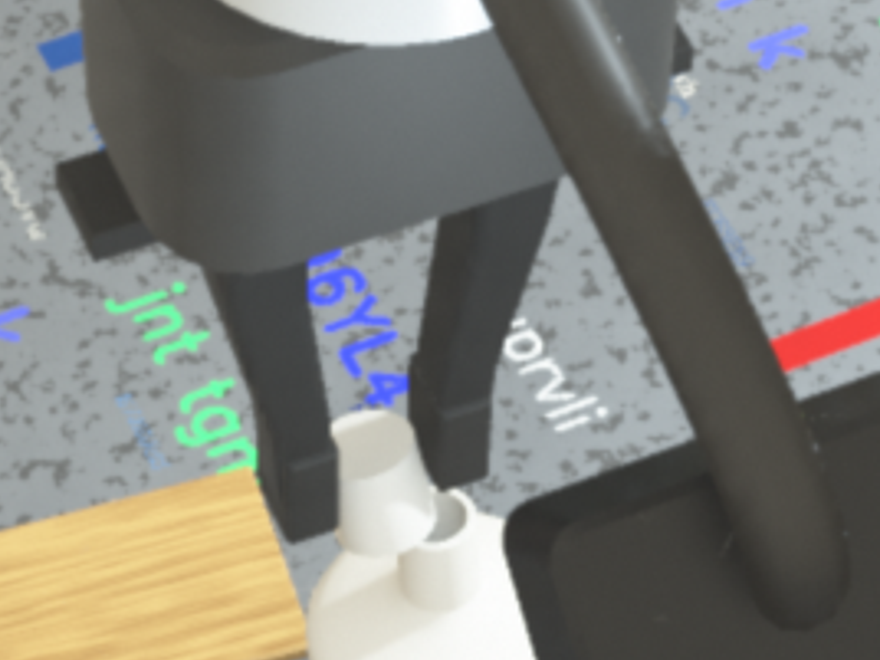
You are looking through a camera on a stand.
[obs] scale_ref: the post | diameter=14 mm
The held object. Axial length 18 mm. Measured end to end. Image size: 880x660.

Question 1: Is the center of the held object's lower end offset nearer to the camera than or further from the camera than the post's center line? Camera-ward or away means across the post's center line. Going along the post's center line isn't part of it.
nearer

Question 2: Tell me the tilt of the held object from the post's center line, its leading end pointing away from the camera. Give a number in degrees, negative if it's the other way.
-9

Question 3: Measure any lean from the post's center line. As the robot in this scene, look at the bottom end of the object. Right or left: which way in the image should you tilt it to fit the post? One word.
left

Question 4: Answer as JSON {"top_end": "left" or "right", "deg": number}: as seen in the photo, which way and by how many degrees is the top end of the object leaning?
{"top_end": "left", "deg": 7}

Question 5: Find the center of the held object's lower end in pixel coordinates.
[385, 523]

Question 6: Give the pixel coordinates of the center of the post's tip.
[434, 516]

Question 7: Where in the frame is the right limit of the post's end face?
[475, 512]

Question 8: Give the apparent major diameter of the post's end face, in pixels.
83 px

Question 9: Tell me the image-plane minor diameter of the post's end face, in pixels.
63 px

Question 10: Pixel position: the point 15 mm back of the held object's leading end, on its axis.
[366, 457]

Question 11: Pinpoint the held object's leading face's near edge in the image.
[388, 557]

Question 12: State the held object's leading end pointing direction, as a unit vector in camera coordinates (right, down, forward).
[0.20, 0.73, 0.66]

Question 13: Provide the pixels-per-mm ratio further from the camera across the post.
4.6

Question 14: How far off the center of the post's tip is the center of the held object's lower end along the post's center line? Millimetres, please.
2.7 mm

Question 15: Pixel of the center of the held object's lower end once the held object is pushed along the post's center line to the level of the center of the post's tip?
[387, 533]

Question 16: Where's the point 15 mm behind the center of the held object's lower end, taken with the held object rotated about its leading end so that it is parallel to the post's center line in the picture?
[379, 465]
